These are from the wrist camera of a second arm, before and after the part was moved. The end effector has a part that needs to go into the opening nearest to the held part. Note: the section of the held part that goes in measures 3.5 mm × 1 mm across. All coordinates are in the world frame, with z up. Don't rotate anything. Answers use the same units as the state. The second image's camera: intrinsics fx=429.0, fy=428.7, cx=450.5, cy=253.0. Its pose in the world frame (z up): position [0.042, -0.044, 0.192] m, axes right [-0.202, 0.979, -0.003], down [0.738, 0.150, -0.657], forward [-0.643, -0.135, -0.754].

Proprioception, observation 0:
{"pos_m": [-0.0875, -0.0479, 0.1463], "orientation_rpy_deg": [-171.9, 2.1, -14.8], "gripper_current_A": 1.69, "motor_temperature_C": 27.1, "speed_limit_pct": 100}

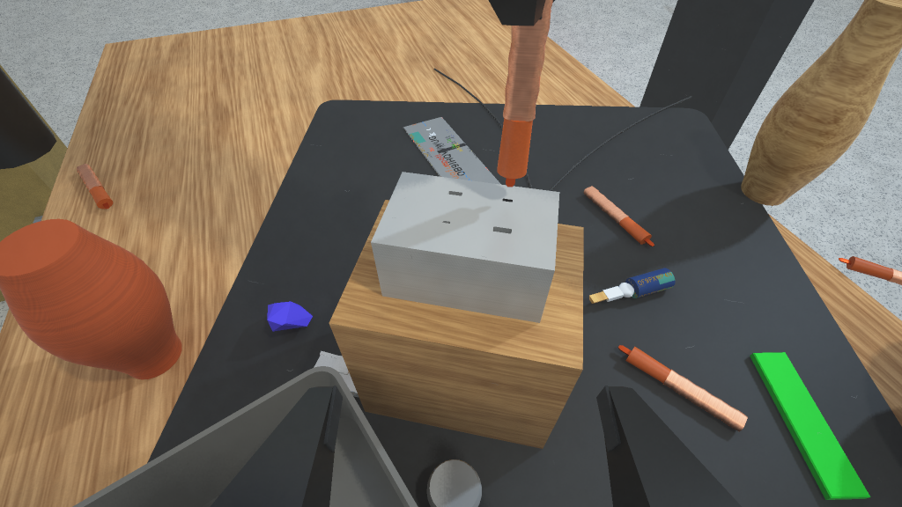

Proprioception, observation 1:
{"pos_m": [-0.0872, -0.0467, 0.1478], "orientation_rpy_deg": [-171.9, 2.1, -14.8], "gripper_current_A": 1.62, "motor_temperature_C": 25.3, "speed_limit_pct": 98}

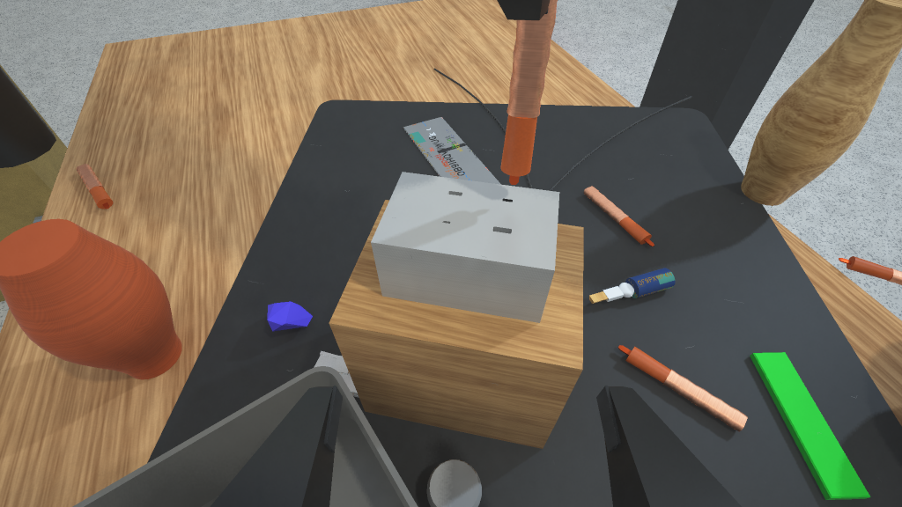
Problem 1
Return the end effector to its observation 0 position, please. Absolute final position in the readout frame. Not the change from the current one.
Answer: [-0.0875, -0.0479, 0.1463]
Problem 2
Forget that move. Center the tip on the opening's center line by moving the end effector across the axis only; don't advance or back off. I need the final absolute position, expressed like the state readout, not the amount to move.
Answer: [-0.0868, -0.0481, 0.1478]
